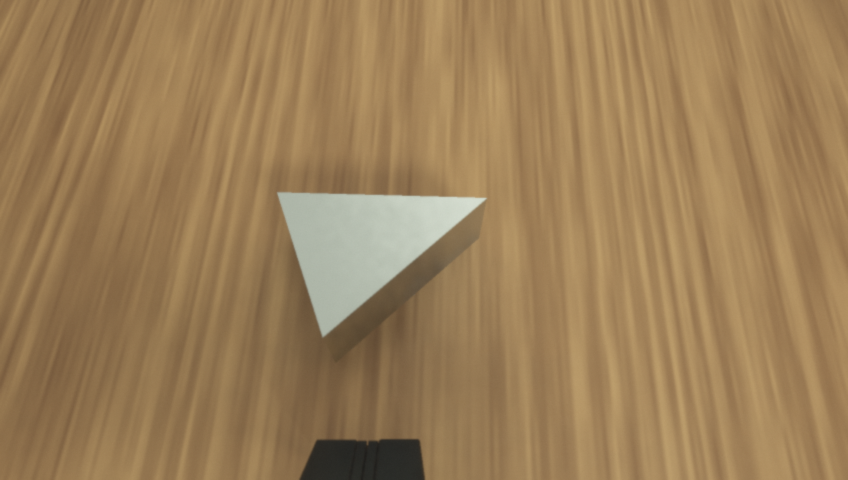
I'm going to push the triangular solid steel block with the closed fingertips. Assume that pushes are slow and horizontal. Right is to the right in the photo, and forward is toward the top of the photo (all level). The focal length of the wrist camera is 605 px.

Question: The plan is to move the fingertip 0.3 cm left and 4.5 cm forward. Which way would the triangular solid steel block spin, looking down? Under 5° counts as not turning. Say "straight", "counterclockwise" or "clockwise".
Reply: clockwise

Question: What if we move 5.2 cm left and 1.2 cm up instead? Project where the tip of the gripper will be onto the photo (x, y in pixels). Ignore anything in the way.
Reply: (58, 457)
